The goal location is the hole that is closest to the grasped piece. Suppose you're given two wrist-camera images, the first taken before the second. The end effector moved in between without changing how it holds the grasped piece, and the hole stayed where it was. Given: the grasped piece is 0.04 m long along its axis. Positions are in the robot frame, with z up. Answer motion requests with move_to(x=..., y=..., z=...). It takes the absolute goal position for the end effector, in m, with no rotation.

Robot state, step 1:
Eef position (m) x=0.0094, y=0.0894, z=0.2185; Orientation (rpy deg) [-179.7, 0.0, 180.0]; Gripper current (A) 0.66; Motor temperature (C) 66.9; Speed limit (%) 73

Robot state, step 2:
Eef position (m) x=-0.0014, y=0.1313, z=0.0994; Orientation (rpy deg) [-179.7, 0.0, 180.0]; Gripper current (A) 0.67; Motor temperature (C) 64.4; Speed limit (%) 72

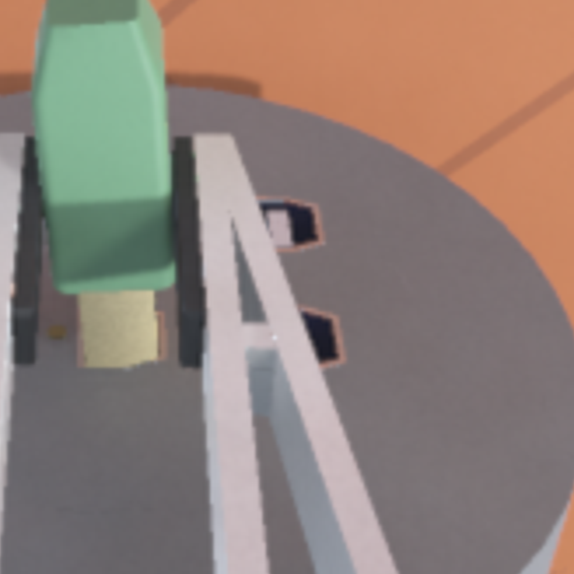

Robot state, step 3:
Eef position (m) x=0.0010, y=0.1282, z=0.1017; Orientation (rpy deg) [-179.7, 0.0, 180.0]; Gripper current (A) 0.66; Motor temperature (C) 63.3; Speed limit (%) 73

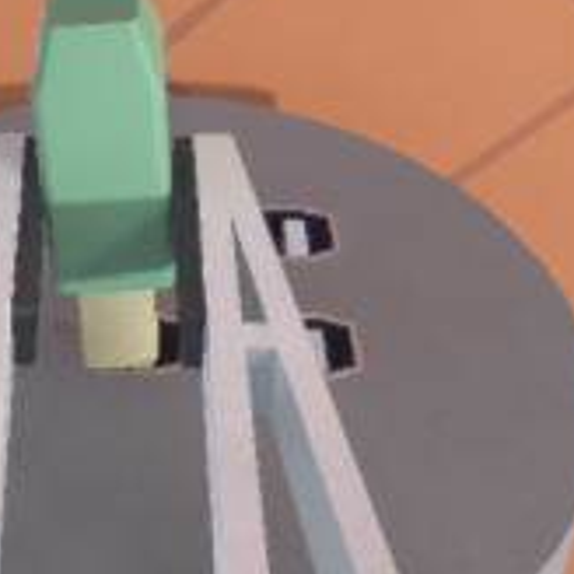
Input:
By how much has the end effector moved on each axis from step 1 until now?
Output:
x=-0.0084, y=0.0388, z=-0.1168

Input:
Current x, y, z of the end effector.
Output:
x=0.0010, y=0.1282, z=0.1017
